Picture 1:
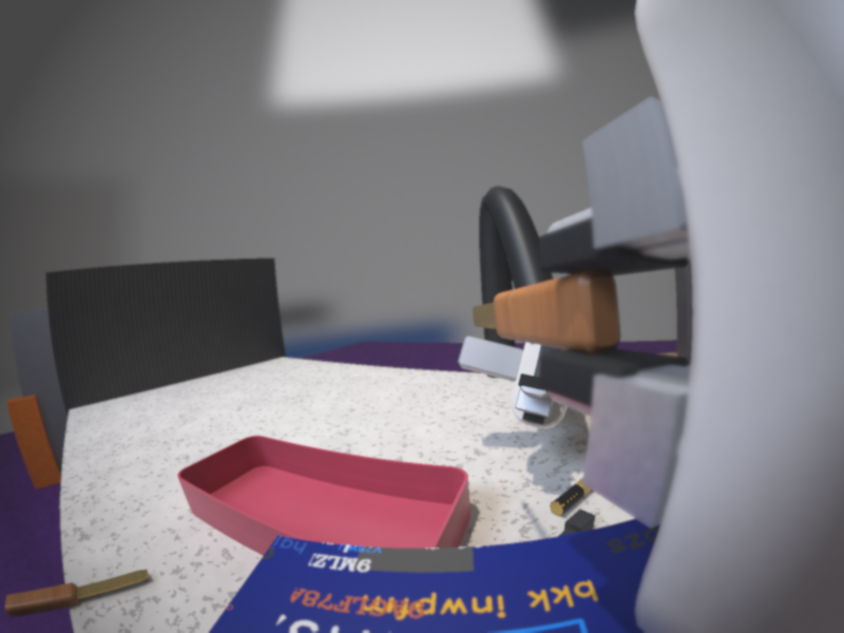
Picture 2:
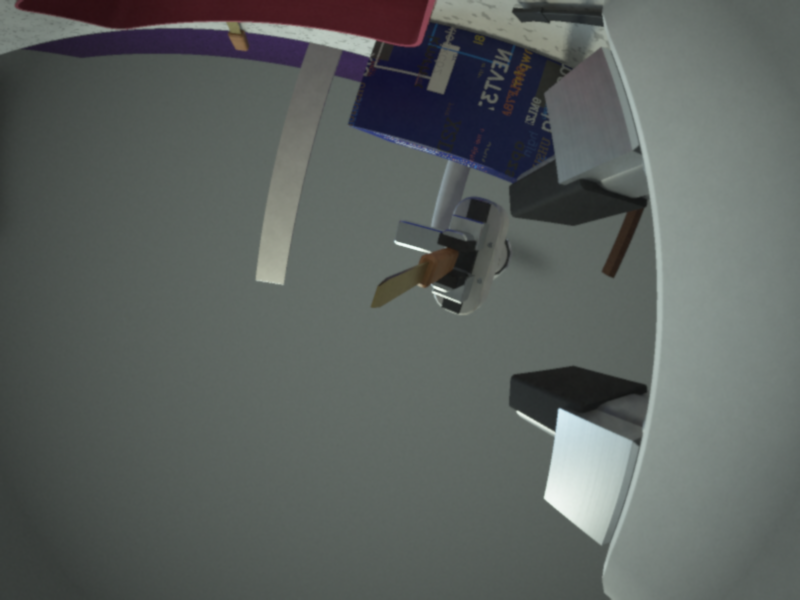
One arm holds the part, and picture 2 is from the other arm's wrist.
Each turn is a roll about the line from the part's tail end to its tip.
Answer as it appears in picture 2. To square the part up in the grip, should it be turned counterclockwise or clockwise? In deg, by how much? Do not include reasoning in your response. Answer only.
6 degrees counterclockwise
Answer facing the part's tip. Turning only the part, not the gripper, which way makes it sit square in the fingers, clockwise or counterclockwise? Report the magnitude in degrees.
6 degrees counterclockwise
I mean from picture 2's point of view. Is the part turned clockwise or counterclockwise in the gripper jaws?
Clockwise
